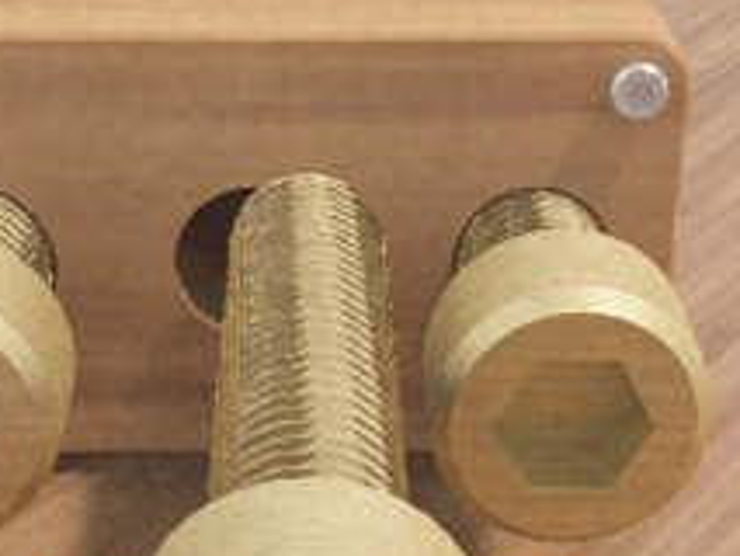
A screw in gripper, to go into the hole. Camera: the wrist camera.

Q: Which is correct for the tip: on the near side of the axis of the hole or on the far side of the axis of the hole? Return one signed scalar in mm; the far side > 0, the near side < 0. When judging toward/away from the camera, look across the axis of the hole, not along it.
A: -2.8

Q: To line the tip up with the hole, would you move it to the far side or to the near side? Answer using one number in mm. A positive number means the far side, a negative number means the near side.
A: +2.8

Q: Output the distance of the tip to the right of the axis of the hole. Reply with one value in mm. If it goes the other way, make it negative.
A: +5.3

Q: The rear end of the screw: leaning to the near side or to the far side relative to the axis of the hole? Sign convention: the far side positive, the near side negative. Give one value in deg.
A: 0
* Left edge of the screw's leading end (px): (235, 242)
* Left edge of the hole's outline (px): (173, 261)
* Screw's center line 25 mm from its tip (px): (307, 343)
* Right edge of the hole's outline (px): (334, 267)
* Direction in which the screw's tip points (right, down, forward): [0.00, -0.52, 0.85]
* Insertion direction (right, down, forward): [0.00, -0.53, 0.85]
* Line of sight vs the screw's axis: 20°
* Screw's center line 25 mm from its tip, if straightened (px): (306, 344)
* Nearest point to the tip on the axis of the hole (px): (254, 269)
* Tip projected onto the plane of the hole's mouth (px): (306, 240)
